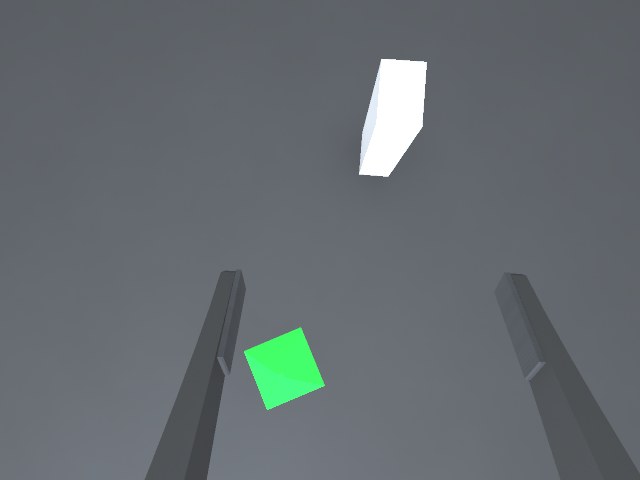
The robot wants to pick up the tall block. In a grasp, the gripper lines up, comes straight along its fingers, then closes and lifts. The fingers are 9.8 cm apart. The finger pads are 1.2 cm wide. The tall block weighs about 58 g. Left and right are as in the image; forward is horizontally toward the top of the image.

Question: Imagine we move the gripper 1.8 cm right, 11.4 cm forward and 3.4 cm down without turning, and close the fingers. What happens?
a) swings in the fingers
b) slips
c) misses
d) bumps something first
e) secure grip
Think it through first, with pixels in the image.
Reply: Open fingertips: (297, 45) and (497, 44)
Their height above the table: 9.0 cm
Way in: clear.
The fingers overlap it by 2.3 cm from their tips.
Width at the pads: 2.1 cm
Once gripped, the pads press on it head-on.
Weight: about 58 g
Center of mass: (385, 130)
The pads can hold that.
Answer: e

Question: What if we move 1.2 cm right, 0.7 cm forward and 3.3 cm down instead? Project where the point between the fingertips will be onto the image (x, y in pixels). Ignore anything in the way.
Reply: (389, 262)

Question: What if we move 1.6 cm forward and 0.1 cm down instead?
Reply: (369, 239)

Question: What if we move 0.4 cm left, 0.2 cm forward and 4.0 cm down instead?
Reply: (353, 273)

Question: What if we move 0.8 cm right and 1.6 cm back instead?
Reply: (390, 321)
